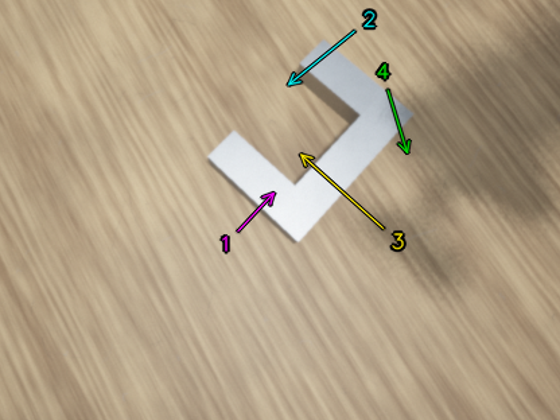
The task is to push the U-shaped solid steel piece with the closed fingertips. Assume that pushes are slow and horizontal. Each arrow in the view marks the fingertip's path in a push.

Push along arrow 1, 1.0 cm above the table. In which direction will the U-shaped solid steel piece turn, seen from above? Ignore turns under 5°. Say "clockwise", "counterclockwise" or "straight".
straight
